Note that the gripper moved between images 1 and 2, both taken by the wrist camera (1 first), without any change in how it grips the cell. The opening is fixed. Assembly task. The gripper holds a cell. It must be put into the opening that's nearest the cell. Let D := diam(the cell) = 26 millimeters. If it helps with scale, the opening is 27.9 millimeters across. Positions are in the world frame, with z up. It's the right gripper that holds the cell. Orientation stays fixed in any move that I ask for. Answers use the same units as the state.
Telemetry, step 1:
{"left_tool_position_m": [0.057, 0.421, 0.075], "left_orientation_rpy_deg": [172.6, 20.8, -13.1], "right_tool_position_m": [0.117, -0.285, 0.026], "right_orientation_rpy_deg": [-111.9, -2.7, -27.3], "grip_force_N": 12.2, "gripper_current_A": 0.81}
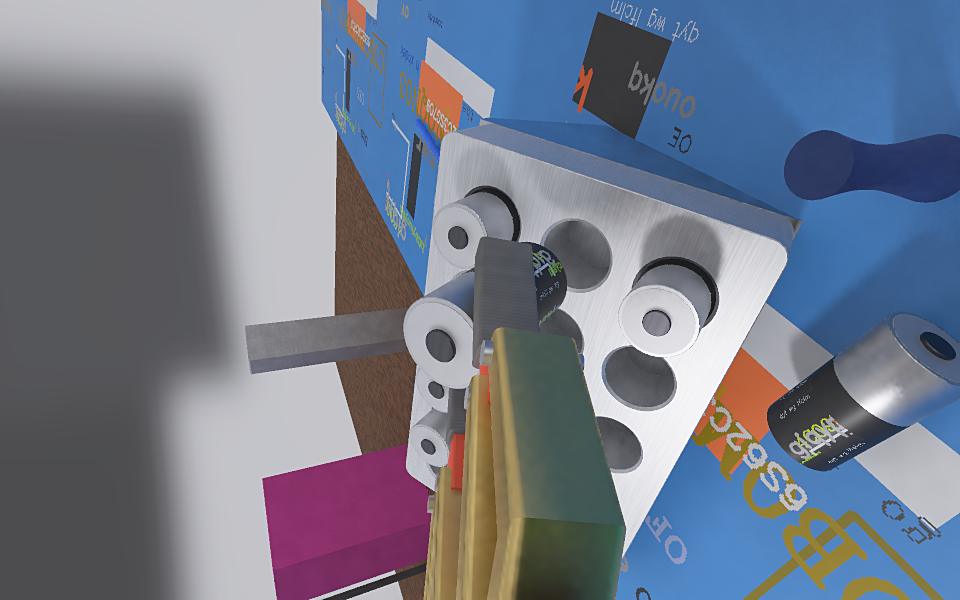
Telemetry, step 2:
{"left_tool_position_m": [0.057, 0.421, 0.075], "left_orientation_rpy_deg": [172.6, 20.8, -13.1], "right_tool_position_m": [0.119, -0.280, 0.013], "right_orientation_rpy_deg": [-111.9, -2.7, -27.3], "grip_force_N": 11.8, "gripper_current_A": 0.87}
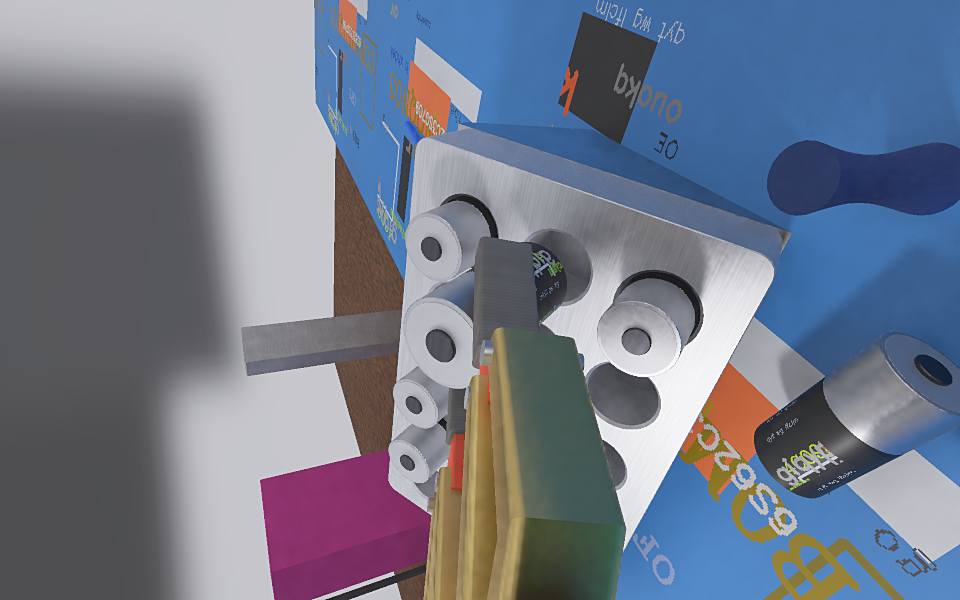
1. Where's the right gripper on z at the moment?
0.013 m

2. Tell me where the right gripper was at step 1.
[0.117, -0.285, 0.026]
